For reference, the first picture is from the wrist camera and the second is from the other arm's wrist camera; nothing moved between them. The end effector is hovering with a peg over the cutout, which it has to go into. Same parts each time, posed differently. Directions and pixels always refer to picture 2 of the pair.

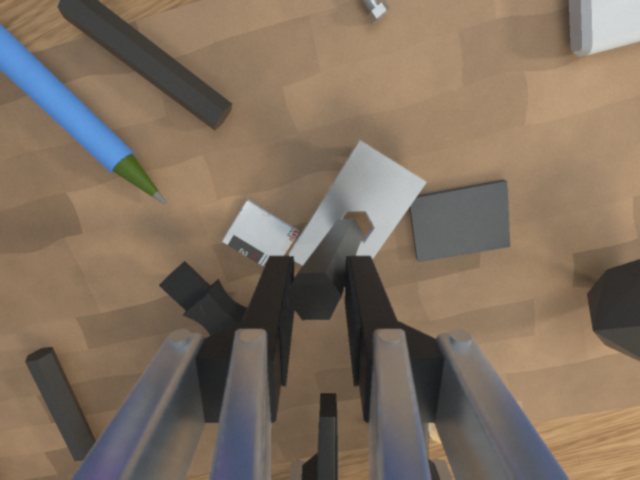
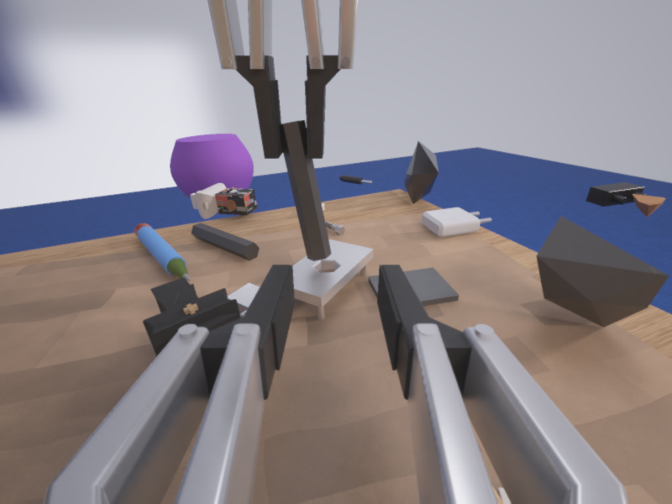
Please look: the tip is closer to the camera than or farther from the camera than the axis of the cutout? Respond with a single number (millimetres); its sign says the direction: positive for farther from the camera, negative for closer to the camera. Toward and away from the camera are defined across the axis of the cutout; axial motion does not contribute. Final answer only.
0
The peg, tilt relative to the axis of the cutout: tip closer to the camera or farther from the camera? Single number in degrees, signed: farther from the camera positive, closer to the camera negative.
-7.2
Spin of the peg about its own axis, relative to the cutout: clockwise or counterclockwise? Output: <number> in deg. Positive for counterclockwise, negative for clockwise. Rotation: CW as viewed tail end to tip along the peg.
7.0
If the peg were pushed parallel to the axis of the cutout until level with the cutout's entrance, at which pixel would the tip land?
(320, 266)
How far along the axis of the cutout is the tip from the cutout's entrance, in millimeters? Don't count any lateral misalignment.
8 mm

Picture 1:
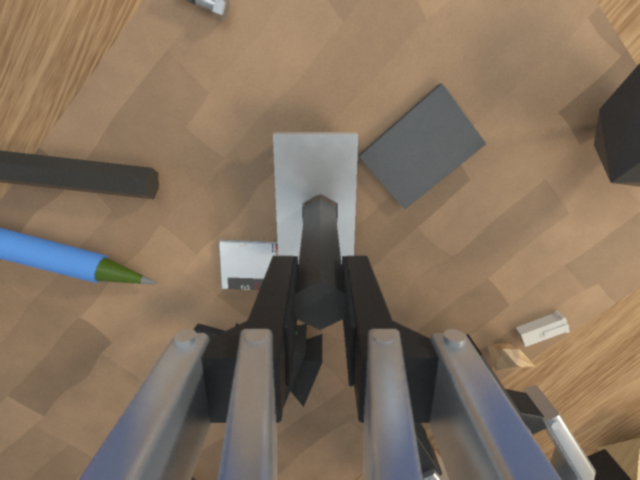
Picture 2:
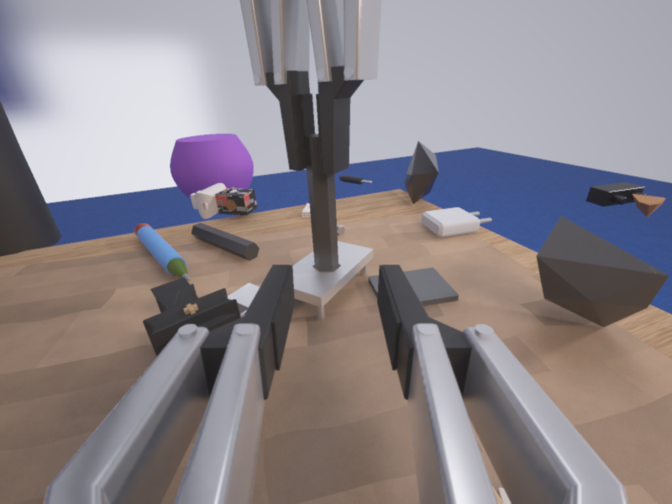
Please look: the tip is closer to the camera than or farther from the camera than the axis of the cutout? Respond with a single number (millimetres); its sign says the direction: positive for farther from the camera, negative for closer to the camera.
0
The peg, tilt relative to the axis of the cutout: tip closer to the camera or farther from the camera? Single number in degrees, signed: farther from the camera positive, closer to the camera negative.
0.0
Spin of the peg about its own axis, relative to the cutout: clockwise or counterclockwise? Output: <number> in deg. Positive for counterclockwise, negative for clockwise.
0.0
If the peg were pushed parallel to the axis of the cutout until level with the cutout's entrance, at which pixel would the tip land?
(326, 265)
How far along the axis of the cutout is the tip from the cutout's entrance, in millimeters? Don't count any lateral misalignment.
0 mm

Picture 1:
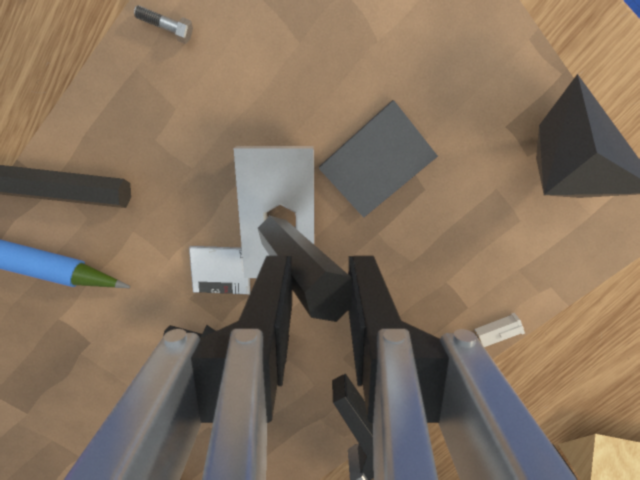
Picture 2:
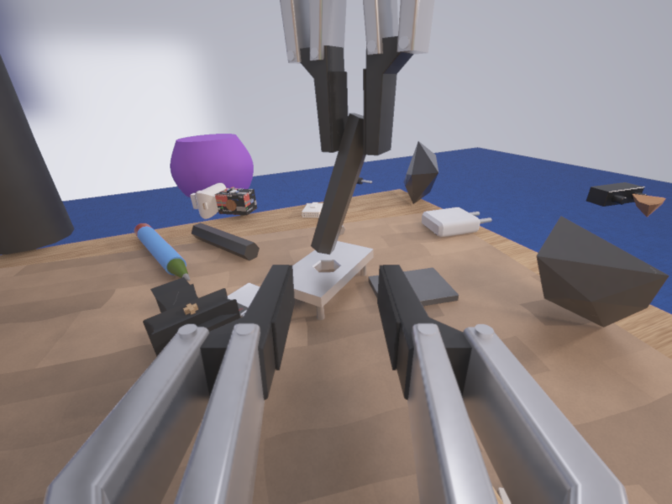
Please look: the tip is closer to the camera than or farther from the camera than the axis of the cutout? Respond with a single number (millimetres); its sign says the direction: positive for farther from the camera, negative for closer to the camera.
1
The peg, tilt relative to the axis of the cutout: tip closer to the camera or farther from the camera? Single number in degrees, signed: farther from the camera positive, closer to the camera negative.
4.4
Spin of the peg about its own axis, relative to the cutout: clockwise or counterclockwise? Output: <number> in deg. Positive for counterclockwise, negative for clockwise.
10.9
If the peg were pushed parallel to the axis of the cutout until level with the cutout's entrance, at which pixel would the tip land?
(323, 265)
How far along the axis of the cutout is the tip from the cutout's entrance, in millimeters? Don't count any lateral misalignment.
14 mm

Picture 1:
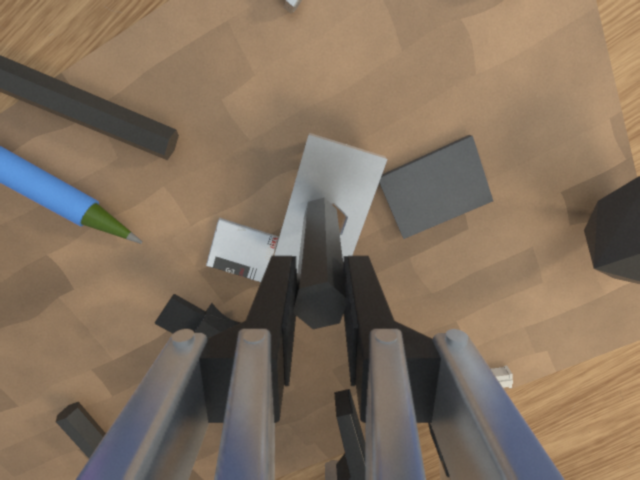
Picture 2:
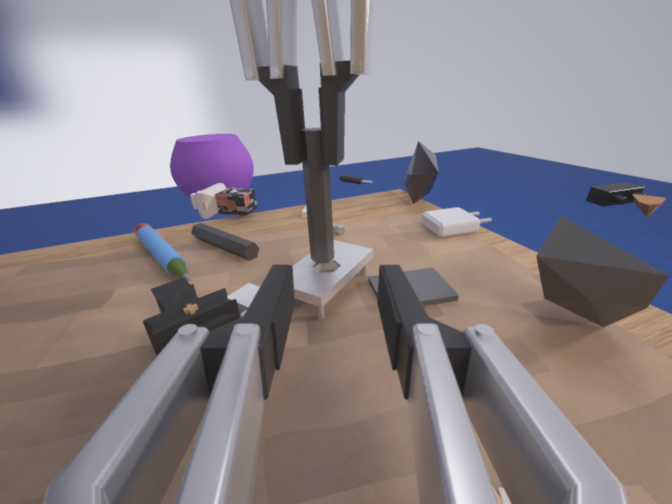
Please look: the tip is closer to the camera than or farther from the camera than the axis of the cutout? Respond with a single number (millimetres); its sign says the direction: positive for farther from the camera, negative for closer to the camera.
6
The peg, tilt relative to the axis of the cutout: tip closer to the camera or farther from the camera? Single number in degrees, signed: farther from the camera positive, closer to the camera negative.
0.0
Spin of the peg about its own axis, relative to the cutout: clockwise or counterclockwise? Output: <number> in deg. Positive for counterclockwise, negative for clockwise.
2.0
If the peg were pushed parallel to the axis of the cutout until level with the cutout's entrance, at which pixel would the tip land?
(322, 261)
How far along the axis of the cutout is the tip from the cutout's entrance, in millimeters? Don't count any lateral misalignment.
3 mm
